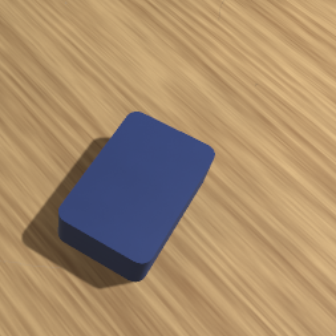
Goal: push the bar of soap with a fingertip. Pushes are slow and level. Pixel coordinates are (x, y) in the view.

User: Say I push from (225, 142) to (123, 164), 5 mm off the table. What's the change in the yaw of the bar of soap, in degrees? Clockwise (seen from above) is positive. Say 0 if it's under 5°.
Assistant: -28
